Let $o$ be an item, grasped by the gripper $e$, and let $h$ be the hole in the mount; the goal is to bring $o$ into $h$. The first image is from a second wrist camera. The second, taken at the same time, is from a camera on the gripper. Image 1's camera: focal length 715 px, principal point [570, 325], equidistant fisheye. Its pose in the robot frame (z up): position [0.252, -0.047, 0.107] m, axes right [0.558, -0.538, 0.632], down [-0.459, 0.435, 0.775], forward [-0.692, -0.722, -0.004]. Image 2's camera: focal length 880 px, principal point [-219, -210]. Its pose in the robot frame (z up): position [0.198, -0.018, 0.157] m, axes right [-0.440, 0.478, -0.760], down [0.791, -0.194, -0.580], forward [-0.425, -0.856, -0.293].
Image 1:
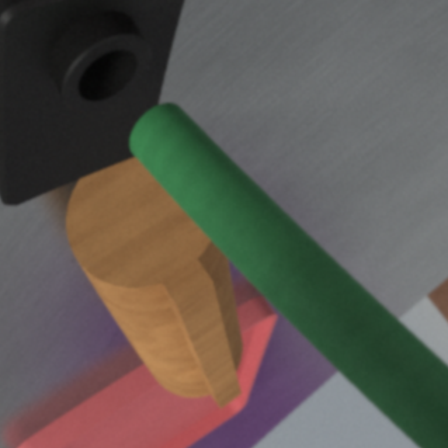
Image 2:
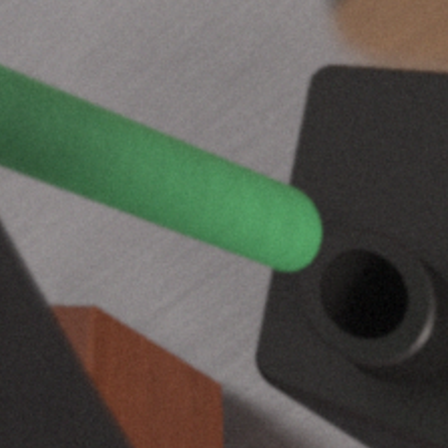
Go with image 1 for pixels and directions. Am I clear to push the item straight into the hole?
Not yet. Tilt the item's rear end 8 deg left and 7 deg to the far side, pivoting on its tip. Shift the item 2.1 mm left and 3.7 mm to the near side. Then slide it straight in.
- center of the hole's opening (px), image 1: [107, 76]
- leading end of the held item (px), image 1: [157, 130]
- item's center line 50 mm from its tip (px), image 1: [378, 354]
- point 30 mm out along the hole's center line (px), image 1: [197, 219]
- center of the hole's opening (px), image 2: [362, 293]
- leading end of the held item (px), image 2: [282, 226]
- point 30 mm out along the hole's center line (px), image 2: [213, 184]
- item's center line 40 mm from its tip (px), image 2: [37, 129]
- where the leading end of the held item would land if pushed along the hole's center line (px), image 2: [336, 266]
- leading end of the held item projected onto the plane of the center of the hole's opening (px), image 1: [125, 80]
